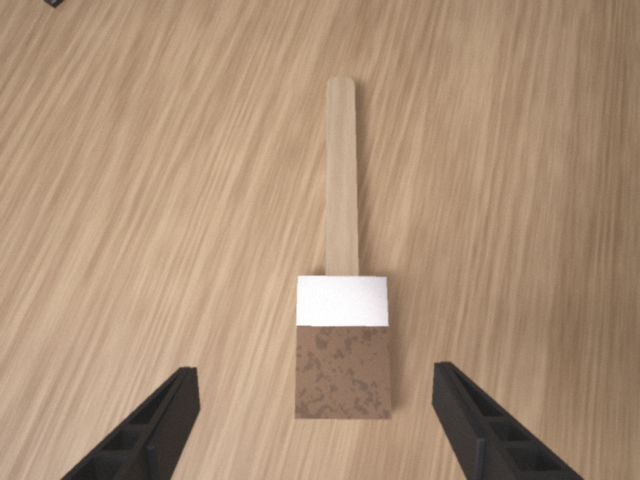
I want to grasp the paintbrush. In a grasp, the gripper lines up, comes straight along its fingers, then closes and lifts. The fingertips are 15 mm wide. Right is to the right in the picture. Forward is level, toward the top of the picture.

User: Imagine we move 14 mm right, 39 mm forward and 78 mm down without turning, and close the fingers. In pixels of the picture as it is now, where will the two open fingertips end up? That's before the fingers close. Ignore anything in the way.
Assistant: [272, 300] and [410, 298]

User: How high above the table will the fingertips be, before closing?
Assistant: 9 mm

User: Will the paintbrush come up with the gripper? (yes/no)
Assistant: yes

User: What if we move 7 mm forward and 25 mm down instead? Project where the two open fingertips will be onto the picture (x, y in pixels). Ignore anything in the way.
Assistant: [219, 364] and [412, 360]

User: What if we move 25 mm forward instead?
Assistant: [205, 309] and [426, 305]

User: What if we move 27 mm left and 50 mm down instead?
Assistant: [168, 380] and [338, 376]

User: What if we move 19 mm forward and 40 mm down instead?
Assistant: [229, 334] and [402, 331]

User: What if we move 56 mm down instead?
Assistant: [233, 379] and [398, 376]

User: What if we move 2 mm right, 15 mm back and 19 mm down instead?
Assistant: [216, 428] and [426, 423]
